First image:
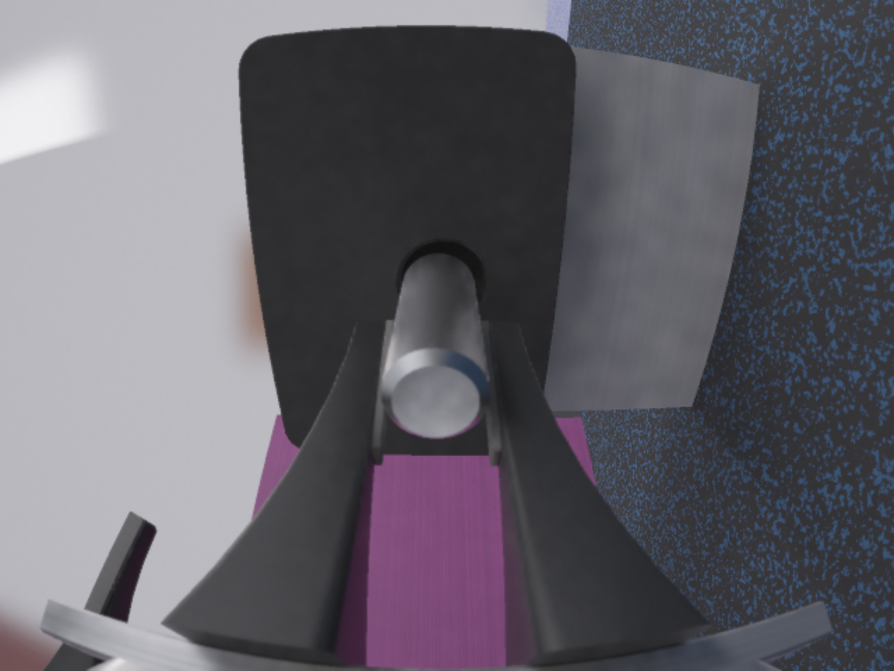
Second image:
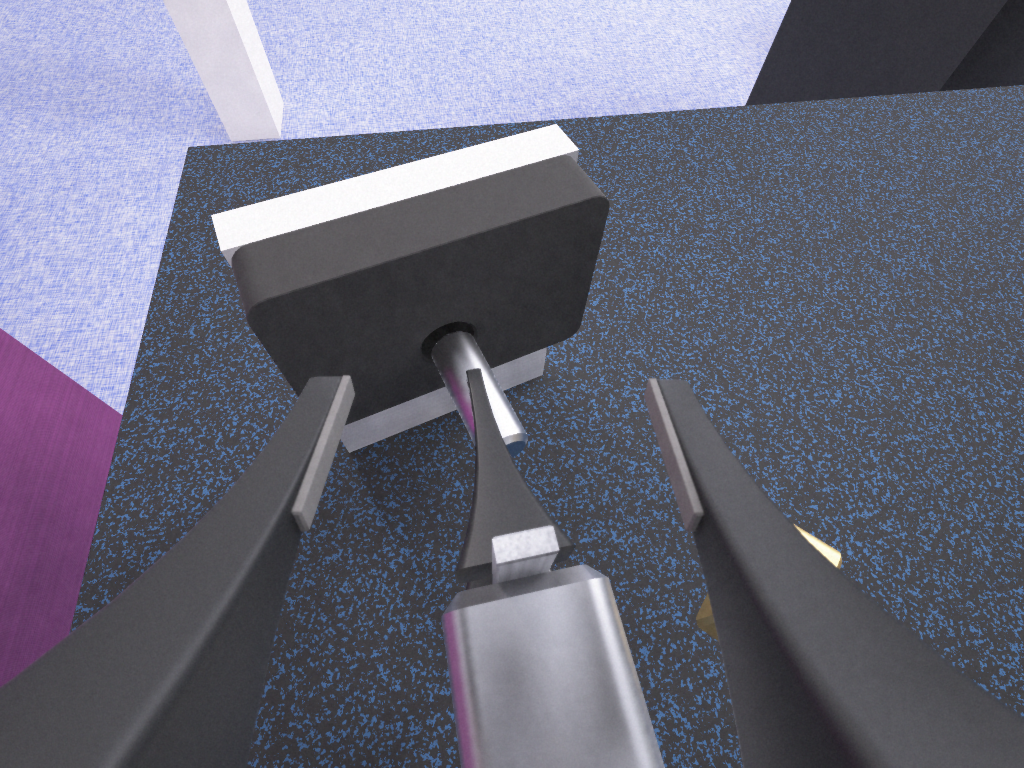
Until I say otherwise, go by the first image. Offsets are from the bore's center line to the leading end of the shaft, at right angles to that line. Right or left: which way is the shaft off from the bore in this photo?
It's off to the left.
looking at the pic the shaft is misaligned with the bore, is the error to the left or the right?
to the left
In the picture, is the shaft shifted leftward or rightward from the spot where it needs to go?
It's shifted leftward.
